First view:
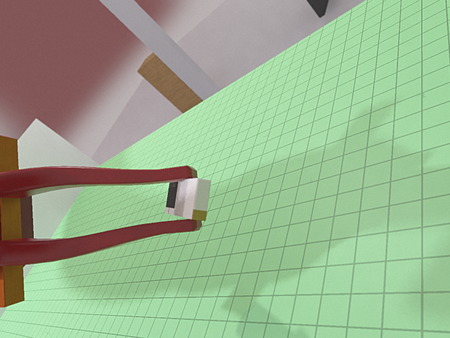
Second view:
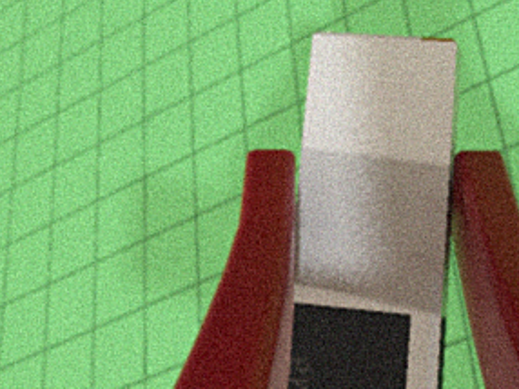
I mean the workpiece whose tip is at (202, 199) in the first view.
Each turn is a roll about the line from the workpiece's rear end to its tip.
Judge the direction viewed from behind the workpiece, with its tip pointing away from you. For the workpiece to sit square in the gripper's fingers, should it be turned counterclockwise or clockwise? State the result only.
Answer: Clockwise
